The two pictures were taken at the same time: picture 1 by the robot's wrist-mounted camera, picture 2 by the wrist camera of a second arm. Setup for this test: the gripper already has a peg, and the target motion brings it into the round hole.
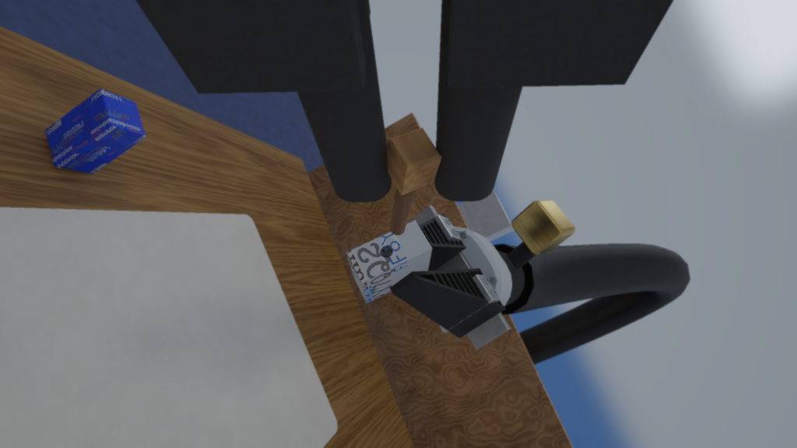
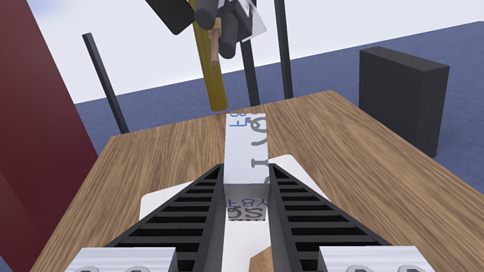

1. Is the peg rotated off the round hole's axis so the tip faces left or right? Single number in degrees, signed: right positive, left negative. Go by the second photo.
3

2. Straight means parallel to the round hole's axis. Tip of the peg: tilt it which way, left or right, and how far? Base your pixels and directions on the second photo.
3° to the left

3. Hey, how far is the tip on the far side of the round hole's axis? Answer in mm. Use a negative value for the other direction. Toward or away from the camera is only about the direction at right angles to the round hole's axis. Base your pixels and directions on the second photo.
4.9

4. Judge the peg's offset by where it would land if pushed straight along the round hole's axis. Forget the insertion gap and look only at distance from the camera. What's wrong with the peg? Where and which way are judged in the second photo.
Too far from the camera.

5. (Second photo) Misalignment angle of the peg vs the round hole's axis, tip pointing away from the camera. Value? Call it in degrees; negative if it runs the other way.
4
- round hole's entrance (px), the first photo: (386, 251)
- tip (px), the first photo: (397, 228)
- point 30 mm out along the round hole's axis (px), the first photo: (384, 218)
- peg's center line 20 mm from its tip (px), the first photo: (405, 191)
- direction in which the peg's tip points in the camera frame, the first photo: [-0.10, 0.44, 0.89]
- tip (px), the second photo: (215, 63)
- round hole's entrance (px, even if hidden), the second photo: (246, 140)
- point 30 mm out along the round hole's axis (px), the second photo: (245, 91)
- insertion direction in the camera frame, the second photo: [0.00, 0.80, -0.61]
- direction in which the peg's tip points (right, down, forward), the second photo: [0.06, 0.84, -0.54]
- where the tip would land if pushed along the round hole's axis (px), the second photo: (207, 145)
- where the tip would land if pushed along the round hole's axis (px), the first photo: (397, 290)
